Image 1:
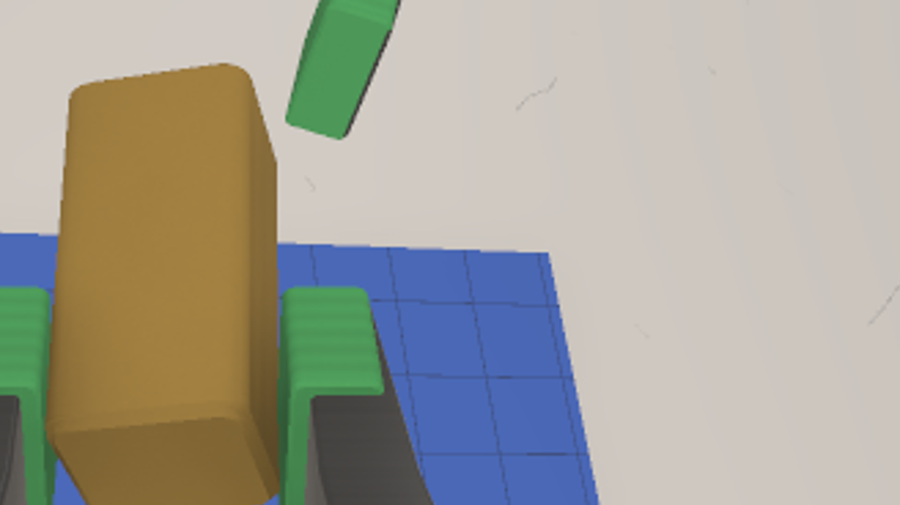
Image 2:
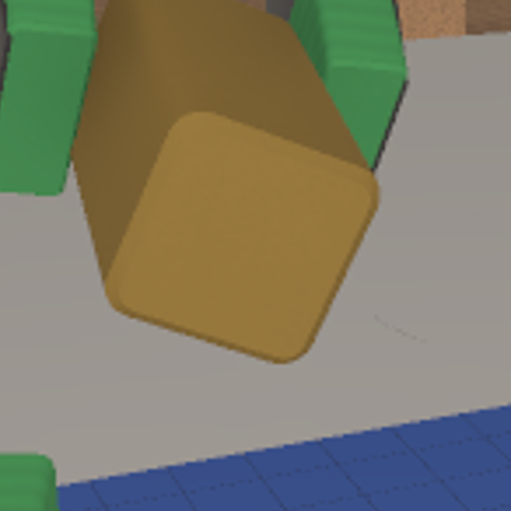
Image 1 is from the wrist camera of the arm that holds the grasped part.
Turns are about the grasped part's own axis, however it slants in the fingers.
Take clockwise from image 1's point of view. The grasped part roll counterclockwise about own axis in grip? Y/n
Yes

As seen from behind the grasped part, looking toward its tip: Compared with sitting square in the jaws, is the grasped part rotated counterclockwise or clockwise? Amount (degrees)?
Counterclockwise, 13.7°

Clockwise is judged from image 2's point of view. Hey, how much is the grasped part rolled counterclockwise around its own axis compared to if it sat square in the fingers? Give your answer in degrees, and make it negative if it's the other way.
-13.7

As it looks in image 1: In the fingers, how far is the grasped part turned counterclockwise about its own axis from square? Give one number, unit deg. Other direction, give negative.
13.7
